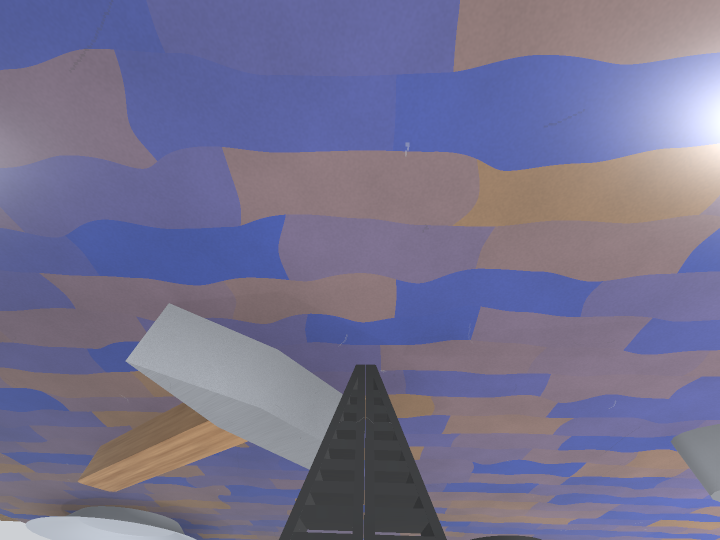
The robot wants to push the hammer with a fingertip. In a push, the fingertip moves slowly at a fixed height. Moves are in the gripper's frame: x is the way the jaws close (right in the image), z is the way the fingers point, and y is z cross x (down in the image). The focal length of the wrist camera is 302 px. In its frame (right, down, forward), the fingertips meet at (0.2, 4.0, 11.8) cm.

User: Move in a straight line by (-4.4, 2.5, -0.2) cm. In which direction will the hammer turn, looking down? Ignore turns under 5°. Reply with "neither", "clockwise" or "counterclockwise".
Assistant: neither
